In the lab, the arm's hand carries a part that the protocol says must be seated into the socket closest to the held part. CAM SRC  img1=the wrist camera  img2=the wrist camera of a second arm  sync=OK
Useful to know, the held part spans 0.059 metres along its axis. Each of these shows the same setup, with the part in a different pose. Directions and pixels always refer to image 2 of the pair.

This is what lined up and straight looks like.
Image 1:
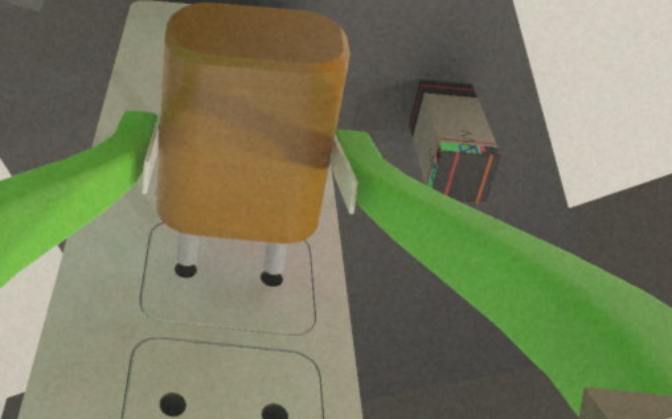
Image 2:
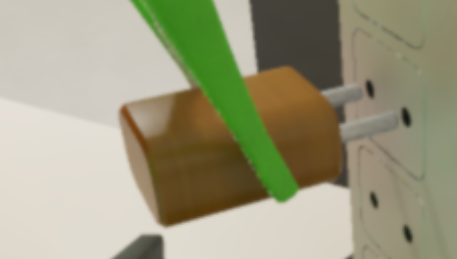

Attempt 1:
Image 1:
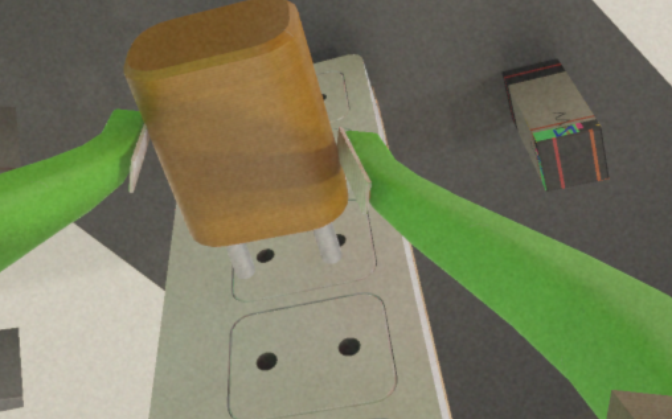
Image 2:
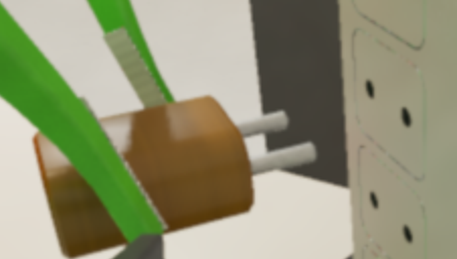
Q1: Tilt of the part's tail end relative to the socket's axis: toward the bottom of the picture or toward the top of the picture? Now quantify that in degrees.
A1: 0.9° up

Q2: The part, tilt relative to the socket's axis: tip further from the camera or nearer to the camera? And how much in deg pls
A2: 1.9° nearer

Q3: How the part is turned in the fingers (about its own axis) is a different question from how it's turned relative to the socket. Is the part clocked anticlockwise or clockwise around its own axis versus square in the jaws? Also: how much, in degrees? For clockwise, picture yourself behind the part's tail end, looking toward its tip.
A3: 0.4° clockwise

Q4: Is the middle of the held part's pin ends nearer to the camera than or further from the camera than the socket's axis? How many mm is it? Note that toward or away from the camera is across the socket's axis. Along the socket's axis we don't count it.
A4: 4.2 mm further

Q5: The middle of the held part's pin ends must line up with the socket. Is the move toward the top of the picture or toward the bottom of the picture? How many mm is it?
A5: 2.3 mm up
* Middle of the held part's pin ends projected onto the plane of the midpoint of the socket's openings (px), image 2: (382, 113)
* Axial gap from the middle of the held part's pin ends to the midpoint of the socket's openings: 22.8 mm

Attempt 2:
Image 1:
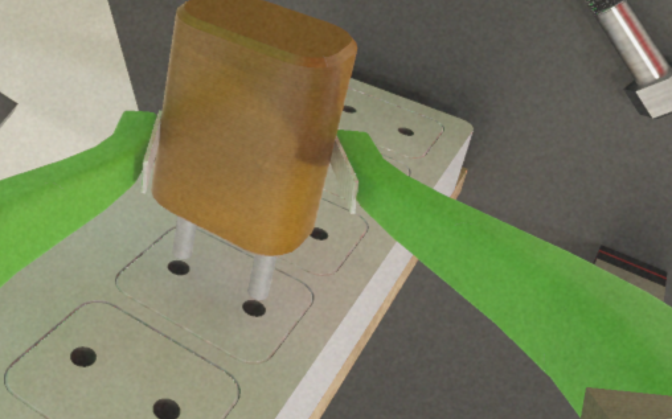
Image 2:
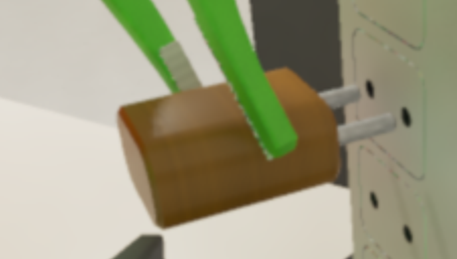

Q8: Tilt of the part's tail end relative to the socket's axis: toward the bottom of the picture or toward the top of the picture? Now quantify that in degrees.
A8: 0.0°

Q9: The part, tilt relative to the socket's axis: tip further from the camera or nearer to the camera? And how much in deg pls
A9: 0.1° nearer

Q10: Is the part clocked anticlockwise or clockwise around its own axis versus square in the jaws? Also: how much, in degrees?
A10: 28.7° clockwise

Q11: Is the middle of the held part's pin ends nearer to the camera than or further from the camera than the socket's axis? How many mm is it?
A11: 0.1 mm further

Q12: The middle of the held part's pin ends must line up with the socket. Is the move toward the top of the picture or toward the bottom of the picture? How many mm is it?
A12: 0.3 mm up
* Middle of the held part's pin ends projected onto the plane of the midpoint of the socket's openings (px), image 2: (387, 103)
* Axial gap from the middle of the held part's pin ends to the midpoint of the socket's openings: 3.5 mm
